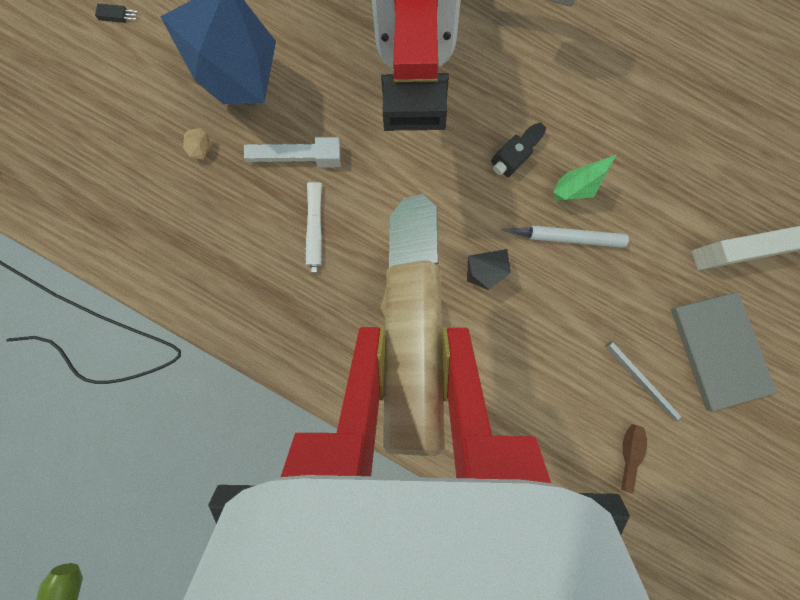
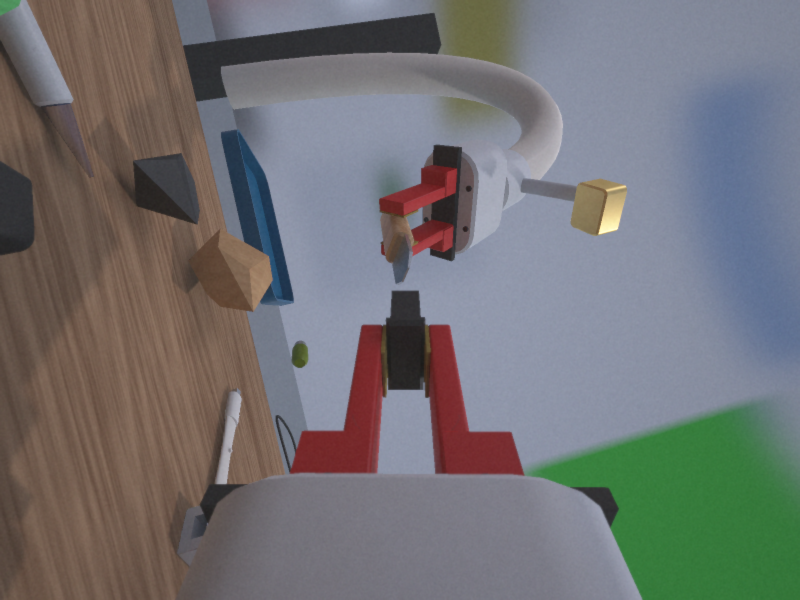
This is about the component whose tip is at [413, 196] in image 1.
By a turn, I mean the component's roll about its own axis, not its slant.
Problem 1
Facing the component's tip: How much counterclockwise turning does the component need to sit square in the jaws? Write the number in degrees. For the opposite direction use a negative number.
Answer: +22
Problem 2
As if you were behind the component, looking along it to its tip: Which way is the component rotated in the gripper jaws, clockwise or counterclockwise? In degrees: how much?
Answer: counterclockwise, 22°
